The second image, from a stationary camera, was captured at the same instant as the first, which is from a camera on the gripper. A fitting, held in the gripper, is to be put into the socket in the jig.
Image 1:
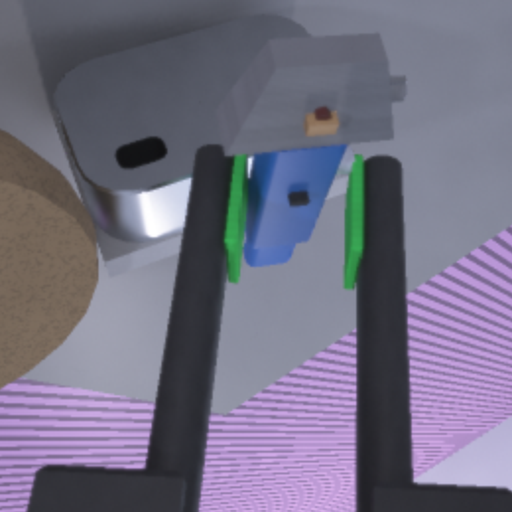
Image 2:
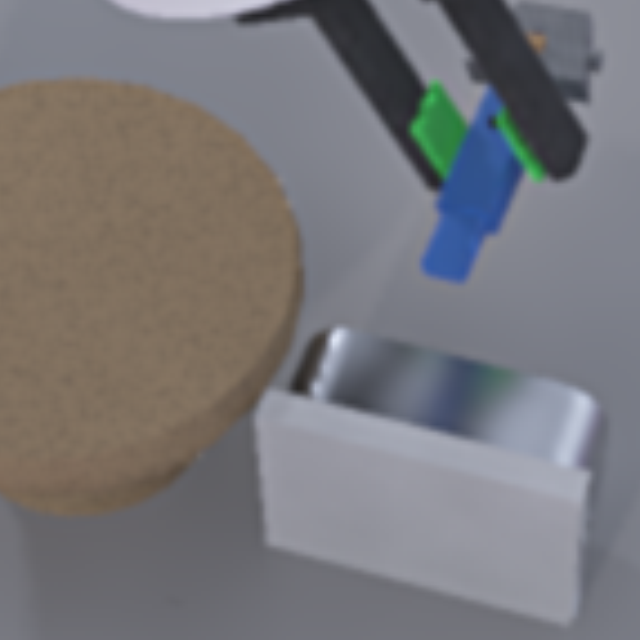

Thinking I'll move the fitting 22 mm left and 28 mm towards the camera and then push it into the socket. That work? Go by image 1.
Not yet. That move goes the wrong way. Tilt the fitting's tail end 6° left and 7° away from the camera, pivoting on its leading end. Twist it 11° counterclockwise, as seen from its tail end. Shift the fitting 22 mm left and 28 mm away from the camera. Then slide it straight in.
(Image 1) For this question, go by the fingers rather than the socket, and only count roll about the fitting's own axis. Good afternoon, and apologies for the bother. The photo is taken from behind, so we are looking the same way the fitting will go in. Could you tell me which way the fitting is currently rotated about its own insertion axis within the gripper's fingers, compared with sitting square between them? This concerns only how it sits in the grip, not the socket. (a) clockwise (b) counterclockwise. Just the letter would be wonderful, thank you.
b
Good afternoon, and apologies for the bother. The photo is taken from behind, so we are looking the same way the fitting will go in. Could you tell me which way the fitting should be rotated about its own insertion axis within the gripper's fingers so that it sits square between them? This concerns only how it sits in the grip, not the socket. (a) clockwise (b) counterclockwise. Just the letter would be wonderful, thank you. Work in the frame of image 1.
a
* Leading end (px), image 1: (266, 253)
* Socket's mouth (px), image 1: (141, 152)
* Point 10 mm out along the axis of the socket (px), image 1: (134, 120)
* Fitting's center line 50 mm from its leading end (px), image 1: (315, 94)
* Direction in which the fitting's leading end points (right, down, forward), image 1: [-0.19, 0.48, 0.85]
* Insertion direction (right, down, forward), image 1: [-0.06, 0.58, 0.81]
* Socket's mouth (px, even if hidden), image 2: (370, 359)
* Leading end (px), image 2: (442, 273)
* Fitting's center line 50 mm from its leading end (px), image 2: (539, 51)
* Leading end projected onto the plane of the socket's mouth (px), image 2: (441, 276)
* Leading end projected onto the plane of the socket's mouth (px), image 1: (266, 255)
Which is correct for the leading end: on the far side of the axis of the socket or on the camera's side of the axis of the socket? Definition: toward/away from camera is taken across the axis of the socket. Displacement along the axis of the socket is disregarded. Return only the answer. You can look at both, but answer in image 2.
Camera's side
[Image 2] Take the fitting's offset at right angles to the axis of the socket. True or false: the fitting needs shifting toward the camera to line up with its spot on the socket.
False
